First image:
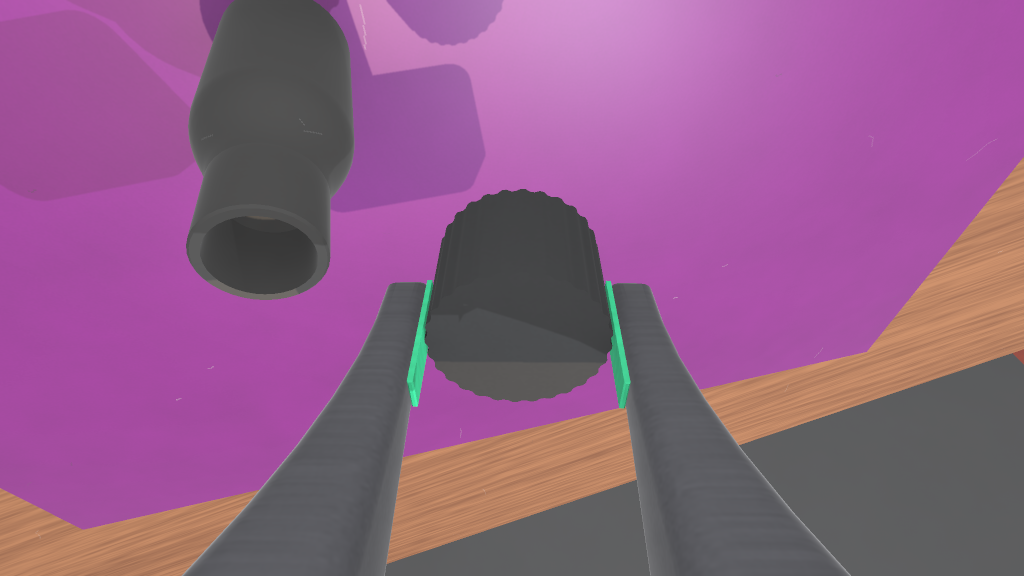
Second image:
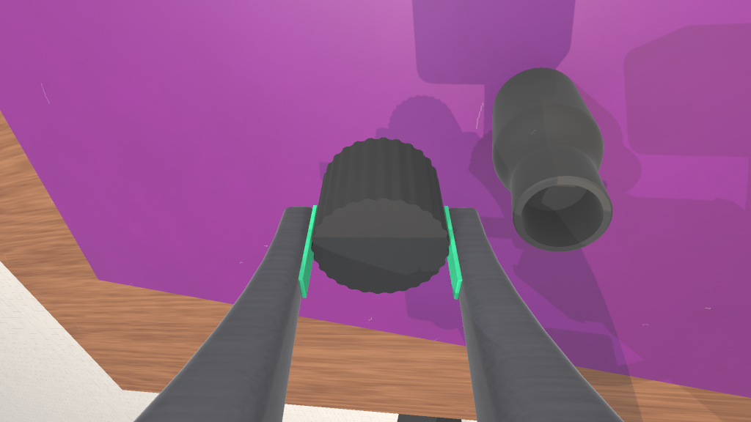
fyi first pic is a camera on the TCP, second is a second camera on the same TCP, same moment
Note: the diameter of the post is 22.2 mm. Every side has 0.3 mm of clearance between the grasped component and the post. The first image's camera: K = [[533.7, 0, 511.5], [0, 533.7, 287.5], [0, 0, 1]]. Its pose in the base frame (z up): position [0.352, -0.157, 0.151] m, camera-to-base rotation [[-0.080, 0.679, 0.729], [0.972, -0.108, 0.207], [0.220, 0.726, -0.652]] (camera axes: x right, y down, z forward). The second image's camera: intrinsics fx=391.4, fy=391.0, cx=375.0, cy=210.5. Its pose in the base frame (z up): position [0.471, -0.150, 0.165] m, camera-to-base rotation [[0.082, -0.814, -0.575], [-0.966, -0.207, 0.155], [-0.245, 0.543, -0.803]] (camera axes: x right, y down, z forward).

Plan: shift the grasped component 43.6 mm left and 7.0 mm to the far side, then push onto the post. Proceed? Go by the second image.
Not yet. That move goes the wrong way. Tilt the grasped component's rear end 12.9° left and 7.9° to the near side, pivoting on its leading end. Shift the grasped component 43.6 mm right and 7.0 mm to the far side. Then slide it straight on.

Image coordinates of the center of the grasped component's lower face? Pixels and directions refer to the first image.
(518, 257)

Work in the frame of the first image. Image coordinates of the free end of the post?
(261, 257)

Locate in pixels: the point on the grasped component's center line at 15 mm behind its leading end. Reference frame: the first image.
(518, 314)

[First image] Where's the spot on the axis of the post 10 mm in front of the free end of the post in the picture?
(255, 301)

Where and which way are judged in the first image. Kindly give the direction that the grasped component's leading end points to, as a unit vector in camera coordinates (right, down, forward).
[0.01, -0.66, 0.75]

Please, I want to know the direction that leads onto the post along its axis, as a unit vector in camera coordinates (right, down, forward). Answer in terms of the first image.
[-0.22, -0.73, 0.65]

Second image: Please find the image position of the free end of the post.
(561, 217)

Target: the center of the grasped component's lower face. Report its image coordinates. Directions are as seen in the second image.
(380, 187)

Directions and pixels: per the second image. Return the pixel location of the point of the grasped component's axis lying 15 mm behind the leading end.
(380, 229)

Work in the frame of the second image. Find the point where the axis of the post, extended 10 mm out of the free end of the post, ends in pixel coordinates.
(567, 242)

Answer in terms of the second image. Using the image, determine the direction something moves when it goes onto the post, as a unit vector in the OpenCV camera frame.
[0.24, -0.54, 0.80]

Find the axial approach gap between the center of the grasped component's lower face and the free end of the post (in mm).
4.9

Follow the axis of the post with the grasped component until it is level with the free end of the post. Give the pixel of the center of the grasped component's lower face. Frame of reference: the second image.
(385, 178)

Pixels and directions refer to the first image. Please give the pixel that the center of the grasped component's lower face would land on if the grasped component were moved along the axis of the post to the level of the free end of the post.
(512, 239)

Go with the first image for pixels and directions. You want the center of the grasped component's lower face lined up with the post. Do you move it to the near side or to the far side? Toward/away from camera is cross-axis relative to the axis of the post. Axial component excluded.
near side

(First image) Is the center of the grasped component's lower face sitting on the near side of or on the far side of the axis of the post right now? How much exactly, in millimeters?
1.0 mm to the far side
